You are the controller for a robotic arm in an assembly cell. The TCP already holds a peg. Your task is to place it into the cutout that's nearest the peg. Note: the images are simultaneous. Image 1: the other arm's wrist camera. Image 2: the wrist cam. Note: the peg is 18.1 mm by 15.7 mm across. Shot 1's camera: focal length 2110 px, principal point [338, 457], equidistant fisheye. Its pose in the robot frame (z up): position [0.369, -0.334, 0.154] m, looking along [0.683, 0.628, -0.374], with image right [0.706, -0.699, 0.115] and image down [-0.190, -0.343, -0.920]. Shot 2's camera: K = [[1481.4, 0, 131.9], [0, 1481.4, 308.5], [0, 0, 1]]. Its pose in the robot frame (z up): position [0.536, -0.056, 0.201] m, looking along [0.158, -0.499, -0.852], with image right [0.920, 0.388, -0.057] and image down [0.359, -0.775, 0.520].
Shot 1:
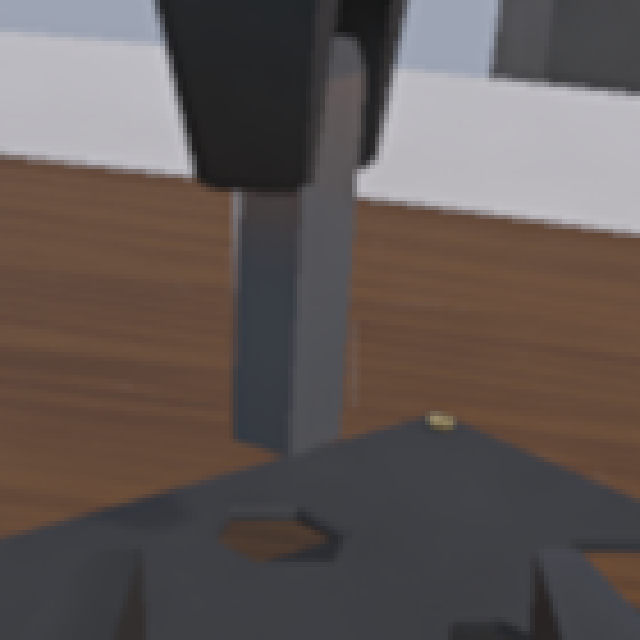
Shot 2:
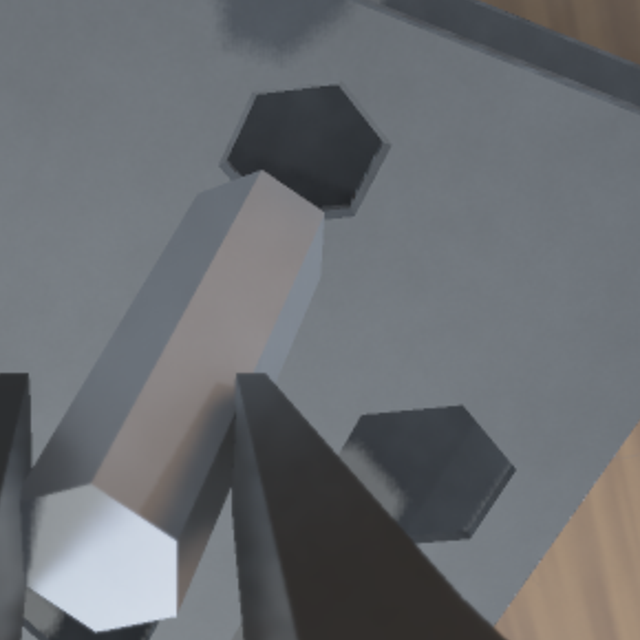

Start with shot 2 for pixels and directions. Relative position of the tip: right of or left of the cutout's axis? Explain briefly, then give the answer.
Tip at [259, 235], cutout at [304, 155]
Gap along the axis ≈ 20.9 mm
Pushed straight in, it lands at [256, 160]
Its miss has a component of 48.0 px left
Scale that way ≈ 7.55 px/mm
Offset = 48.0 / 7.55 = 6.4 mm
So: left
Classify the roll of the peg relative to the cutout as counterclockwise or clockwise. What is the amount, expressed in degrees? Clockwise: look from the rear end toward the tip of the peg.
counterclockwise, 21 degrees
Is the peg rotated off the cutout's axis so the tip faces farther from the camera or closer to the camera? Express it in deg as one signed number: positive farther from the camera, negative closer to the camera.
-1
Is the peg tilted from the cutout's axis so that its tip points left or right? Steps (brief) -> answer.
Tip at [259, 235]
50 mm back along its center line: [126, 495]
If it were straight, that would be at [267, 493]
The difference has a component of 142.3 px left
At about 10.65 px/mm, that's 142.3 / 10.65 = 13.4 mm
Its rear end leans asin(13.4 / 50) = 16° that way, so its tip points right
So: right
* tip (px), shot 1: [283, 420]
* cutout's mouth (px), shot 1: [279, 534]
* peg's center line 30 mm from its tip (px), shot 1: [291, 245]
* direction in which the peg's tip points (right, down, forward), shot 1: [-0.05, 0.79, 0.61]
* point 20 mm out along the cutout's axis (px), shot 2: [311, 226]
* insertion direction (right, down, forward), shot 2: [0.06, -0.52, 0.85]
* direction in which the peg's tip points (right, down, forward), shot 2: [0.32, -0.53, 0.78]
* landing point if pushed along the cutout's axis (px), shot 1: [268, 549]
